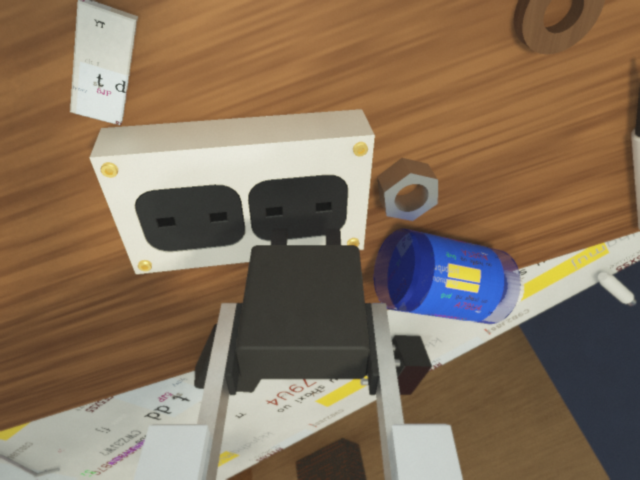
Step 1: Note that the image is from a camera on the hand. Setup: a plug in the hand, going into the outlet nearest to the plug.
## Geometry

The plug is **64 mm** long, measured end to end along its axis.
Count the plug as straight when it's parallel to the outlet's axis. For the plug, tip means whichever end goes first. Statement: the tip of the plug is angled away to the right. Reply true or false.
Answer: true

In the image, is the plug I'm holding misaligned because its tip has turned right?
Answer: Yes

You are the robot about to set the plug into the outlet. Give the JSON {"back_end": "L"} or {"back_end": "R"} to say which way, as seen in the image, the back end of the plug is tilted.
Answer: {"back_end": "L"}

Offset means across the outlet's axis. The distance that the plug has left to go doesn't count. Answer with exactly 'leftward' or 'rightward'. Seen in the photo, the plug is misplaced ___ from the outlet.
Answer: rightward

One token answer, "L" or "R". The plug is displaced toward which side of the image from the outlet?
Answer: R

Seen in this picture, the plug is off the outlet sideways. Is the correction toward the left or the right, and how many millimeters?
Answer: Toward the left, 1.2 mm

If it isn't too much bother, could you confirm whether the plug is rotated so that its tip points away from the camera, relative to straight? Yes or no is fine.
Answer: Yes

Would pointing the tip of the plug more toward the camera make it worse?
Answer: No
